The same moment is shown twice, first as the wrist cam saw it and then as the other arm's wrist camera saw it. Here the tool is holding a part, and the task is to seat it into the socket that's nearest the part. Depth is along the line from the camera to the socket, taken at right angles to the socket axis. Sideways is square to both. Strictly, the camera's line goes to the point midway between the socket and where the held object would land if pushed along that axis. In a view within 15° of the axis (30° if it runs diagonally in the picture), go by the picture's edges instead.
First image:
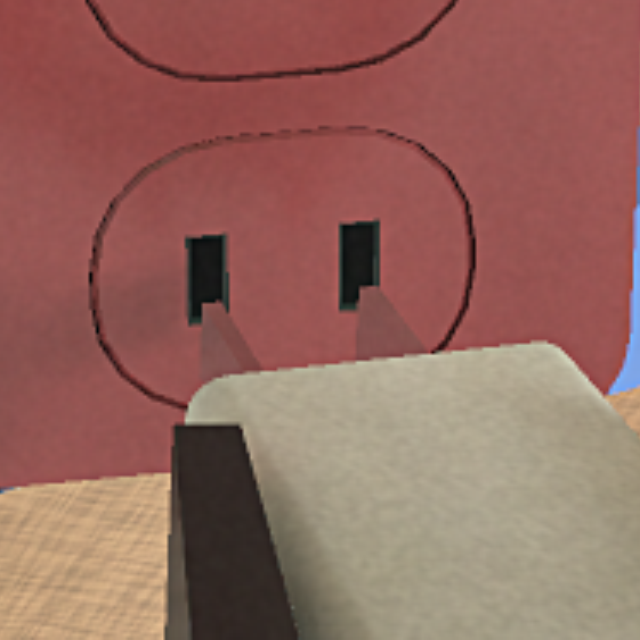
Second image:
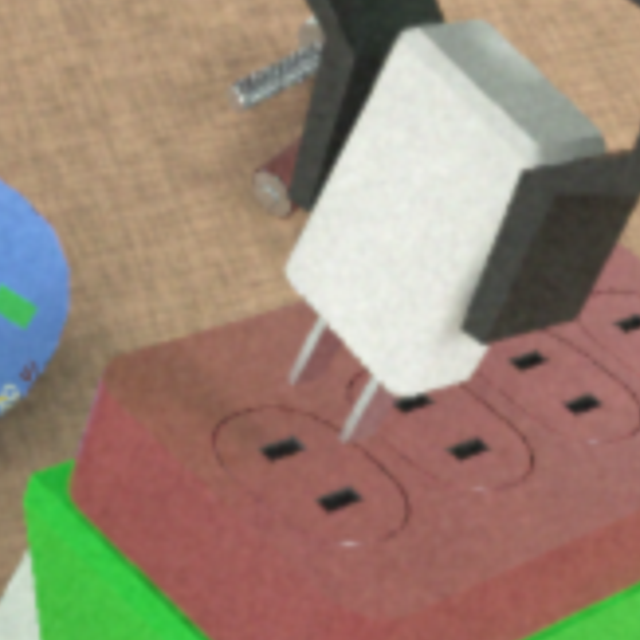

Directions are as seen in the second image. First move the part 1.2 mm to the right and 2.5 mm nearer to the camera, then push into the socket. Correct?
Not yet. Tilt the part's rear end 5 deg to the left and 3 deg further from the camera, pivoting on its leading end. Roll it 3 deg anticlockwise, as seen from its rear end. Then make that move, and push it straight in.
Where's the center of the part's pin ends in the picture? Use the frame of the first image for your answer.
[286, 328]
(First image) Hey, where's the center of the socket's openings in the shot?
[283, 273]
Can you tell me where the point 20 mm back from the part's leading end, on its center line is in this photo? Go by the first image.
[390, 484]
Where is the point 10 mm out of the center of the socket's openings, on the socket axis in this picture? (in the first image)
[315, 339]
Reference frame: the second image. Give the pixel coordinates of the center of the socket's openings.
[311, 473]
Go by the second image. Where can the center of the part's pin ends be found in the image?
[329, 409]
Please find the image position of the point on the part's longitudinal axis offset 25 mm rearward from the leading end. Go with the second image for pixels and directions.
[399, 282]
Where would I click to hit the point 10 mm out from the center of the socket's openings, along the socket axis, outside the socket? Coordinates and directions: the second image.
[332, 422]
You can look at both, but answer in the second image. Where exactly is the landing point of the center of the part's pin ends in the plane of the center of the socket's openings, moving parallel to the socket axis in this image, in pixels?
[307, 462]
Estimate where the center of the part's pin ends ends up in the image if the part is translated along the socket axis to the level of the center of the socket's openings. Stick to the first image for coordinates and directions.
[255, 259]
